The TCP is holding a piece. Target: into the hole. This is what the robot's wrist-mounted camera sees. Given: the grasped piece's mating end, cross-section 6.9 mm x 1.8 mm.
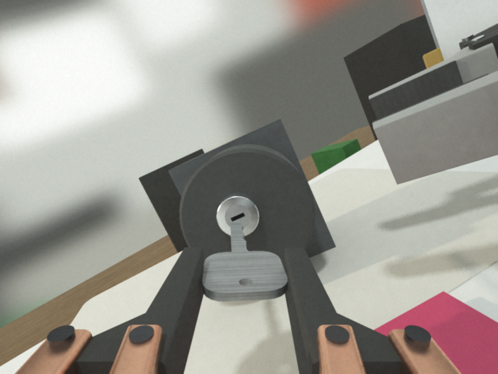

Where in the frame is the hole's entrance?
(237, 217)
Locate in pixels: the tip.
(237, 222)
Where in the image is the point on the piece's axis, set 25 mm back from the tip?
(240, 245)
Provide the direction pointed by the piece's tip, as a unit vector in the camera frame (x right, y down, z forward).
[-0.09, -0.23, 0.97]
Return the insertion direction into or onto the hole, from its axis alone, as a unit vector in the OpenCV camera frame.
[0.03, -0.18, 0.98]
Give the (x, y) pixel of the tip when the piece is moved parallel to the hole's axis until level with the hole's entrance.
(238, 217)
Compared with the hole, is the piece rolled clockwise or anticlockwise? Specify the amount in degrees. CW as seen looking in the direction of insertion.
25° clockwise
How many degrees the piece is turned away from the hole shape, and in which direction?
25° clockwise
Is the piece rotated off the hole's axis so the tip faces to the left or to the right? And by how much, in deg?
7° left
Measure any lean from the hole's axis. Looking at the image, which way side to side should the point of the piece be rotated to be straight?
Right
